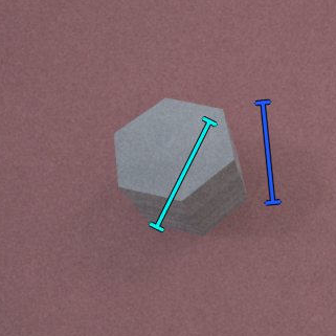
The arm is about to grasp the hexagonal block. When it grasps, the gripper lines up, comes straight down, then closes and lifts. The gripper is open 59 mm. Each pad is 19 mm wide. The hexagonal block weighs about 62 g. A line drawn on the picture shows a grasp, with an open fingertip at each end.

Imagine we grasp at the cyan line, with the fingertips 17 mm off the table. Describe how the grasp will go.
It's held firmly, and lifts cleanly.
